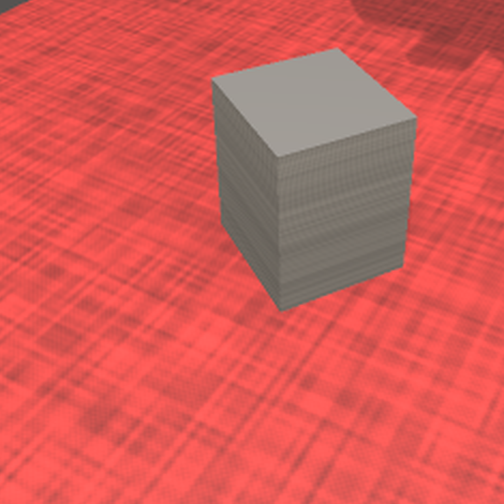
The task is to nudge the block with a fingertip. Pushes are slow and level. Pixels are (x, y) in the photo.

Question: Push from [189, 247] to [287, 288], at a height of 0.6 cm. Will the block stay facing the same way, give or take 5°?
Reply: No.
